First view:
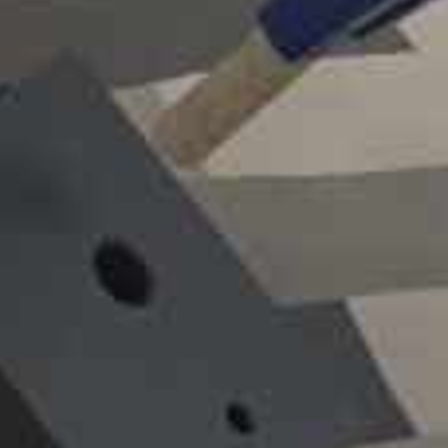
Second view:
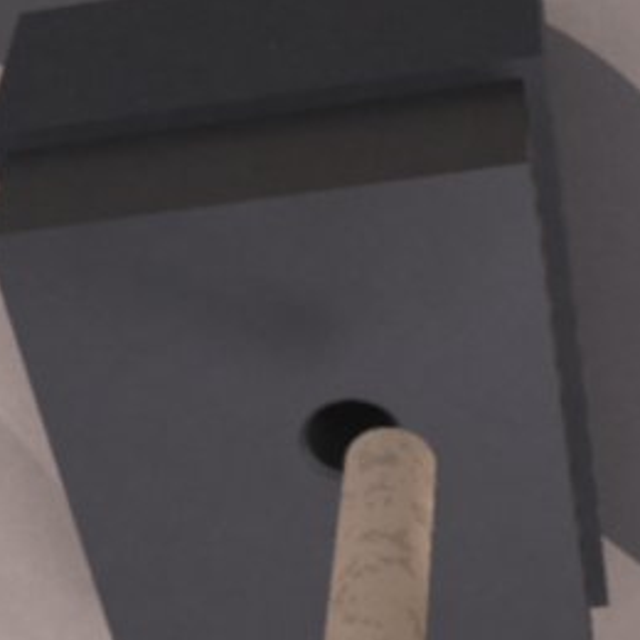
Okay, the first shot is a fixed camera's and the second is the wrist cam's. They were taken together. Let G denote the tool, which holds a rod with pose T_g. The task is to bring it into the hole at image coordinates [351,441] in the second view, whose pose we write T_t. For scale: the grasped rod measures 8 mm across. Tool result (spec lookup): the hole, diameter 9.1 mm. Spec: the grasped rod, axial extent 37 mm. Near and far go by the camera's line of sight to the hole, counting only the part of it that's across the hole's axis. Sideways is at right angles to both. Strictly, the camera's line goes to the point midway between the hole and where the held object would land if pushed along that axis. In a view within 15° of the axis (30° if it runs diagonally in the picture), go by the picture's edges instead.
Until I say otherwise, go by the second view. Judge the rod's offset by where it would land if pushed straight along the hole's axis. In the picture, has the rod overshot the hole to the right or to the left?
It has overshot to the right.
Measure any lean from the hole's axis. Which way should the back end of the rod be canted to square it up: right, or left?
It should be canted right.
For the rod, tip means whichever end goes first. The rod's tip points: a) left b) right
b
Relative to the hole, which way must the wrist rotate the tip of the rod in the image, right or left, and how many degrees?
Left, 2 degrees
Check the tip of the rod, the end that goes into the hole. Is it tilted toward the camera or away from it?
Away from it
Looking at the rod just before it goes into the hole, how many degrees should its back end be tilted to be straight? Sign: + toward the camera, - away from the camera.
-3°
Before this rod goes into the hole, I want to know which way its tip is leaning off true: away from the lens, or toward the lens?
Away from the lens
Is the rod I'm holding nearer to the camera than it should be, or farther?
It's nearer than it should be.
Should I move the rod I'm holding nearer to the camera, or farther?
I should move it farther.
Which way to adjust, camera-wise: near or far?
Far.
